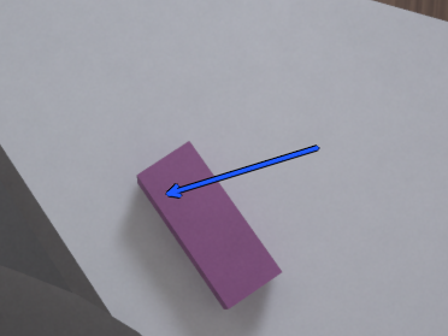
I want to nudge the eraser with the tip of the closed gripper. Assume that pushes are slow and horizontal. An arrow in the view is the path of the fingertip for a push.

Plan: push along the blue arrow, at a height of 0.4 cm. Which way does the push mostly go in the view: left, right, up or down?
left

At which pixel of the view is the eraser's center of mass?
(206, 225)

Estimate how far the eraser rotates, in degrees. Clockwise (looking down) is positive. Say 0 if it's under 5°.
-40
